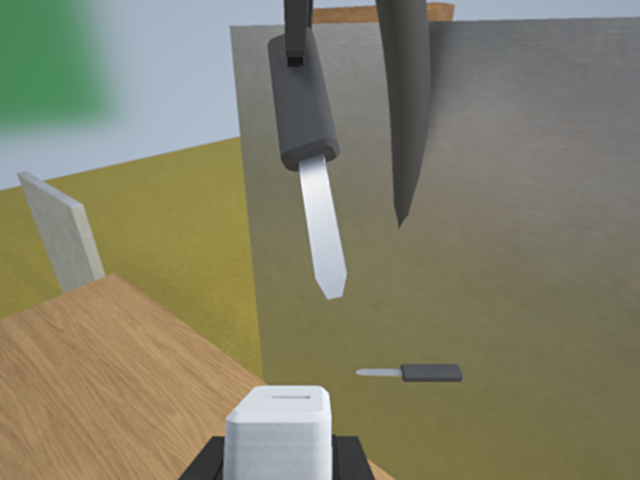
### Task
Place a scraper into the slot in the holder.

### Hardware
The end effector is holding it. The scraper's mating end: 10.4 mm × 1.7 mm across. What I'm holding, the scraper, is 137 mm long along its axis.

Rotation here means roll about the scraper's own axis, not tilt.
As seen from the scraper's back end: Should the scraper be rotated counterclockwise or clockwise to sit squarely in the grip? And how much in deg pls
15 deg counterclockwise
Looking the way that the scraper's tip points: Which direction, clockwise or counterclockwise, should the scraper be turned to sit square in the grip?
counterclockwise
